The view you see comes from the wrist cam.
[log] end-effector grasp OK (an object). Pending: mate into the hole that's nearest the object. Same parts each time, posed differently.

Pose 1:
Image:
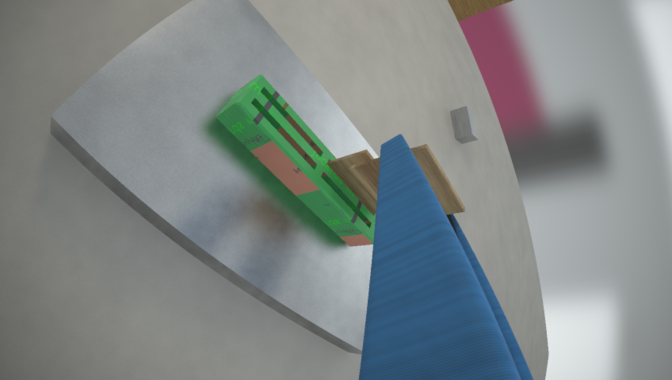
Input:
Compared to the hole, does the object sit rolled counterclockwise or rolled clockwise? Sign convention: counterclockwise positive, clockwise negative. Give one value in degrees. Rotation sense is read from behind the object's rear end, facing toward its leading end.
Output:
0
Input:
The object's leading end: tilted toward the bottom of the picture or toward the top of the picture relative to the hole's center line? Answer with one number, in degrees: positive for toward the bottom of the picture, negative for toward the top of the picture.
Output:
0
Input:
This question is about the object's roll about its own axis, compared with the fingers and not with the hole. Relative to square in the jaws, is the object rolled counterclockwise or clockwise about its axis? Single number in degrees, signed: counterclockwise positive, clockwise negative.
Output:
0
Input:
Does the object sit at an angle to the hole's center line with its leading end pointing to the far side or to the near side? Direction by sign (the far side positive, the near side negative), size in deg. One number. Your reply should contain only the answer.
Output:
0
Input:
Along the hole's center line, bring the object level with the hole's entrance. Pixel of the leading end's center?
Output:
[348, 201]

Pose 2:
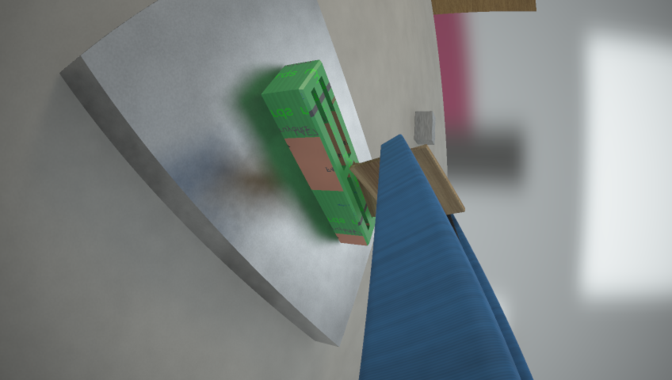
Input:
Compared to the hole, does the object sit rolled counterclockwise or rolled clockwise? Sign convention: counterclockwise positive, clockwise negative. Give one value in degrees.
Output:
0
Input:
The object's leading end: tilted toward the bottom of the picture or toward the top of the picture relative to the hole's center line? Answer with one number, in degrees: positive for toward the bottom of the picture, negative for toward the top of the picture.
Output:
12
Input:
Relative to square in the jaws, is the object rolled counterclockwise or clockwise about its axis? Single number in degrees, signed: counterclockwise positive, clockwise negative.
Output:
0
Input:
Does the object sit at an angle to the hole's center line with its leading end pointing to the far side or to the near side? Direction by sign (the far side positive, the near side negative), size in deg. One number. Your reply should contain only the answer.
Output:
16
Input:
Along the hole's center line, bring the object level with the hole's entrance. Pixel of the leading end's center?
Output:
[353, 195]

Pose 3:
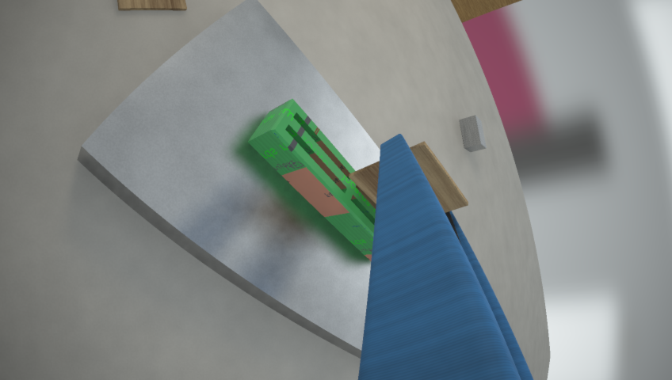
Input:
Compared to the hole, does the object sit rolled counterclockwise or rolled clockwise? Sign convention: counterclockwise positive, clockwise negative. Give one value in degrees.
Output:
2
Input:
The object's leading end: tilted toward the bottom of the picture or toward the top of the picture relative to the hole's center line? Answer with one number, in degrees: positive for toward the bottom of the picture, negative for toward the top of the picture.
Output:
8
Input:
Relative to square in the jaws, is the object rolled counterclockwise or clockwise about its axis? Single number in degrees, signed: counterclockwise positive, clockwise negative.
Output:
2
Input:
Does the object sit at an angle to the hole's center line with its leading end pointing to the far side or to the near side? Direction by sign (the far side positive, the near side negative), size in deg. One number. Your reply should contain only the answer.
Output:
-2
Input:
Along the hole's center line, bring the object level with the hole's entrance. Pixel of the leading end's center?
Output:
[357, 205]

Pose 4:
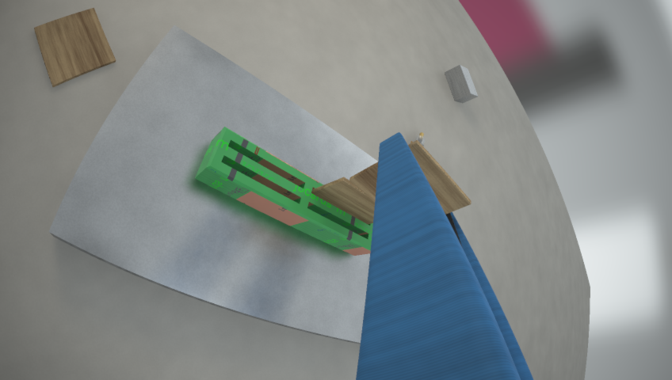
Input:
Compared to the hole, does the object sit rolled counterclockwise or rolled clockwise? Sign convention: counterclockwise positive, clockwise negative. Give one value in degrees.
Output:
-12
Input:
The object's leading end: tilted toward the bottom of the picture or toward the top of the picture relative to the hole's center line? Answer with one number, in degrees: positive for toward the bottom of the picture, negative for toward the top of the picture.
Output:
7
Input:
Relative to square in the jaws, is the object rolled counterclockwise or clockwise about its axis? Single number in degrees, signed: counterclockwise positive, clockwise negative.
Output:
-1
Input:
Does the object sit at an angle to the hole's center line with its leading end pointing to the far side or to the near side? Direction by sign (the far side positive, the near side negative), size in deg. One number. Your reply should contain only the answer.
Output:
-4
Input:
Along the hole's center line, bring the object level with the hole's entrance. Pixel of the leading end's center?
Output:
[344, 214]

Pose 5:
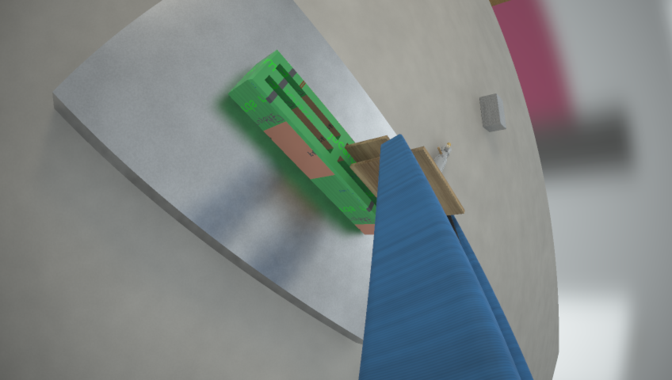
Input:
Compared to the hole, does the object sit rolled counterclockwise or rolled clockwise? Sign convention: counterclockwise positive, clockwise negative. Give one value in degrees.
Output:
0
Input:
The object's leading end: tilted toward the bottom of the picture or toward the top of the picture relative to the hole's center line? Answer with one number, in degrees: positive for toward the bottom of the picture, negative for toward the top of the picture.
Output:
2
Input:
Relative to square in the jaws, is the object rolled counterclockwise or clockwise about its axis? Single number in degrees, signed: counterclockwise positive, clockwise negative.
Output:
0
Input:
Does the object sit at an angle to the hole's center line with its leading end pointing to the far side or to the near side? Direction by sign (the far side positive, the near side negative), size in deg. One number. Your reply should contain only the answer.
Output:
-1
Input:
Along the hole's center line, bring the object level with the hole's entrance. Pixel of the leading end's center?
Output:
[370, 194]

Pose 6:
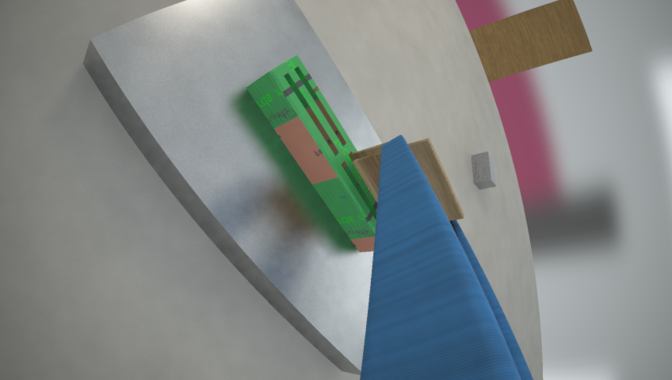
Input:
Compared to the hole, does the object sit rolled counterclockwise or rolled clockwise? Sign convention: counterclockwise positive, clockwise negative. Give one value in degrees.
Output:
0
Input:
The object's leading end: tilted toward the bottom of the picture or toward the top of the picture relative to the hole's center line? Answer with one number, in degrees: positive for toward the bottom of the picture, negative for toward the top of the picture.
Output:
0
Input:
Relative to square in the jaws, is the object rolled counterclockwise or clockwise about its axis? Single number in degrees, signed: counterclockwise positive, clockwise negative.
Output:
-12
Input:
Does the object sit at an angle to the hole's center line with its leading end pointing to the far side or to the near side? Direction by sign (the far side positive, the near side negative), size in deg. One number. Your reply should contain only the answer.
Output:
0
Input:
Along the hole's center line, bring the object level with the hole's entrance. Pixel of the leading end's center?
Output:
[364, 198]

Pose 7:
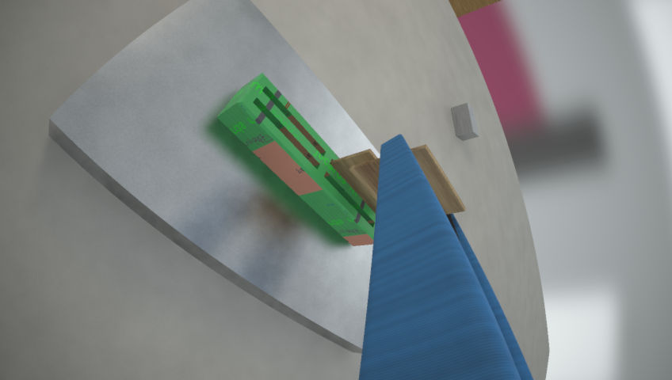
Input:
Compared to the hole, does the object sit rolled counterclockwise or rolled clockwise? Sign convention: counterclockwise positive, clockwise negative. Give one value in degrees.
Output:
0
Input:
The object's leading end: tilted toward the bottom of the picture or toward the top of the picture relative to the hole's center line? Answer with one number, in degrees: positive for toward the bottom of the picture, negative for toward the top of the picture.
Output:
0
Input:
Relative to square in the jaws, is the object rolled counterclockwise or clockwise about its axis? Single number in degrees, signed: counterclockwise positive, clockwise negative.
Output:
1
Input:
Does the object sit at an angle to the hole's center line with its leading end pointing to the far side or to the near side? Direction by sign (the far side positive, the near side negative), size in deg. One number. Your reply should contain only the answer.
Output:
0
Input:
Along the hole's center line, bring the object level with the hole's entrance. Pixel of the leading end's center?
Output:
[351, 201]

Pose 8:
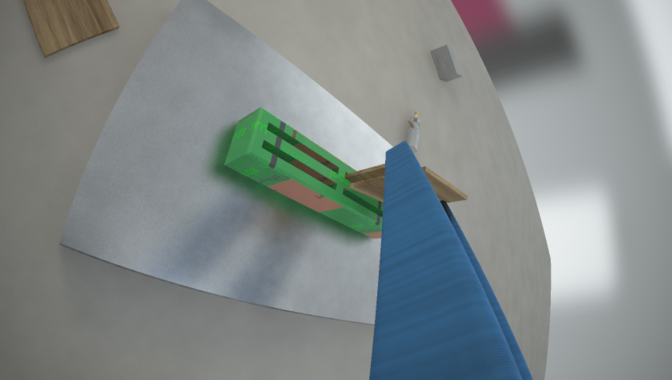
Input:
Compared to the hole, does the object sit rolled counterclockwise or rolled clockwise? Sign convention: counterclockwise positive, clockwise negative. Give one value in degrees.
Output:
6
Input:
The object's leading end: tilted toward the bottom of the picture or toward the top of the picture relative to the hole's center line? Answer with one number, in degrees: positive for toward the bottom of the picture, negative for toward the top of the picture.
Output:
-1
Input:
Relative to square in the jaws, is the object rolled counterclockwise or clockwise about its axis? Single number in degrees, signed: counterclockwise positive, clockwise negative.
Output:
23
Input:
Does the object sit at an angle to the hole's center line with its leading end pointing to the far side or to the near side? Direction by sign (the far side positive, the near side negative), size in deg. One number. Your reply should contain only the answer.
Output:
2
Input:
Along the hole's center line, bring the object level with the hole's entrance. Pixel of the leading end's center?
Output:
[362, 201]
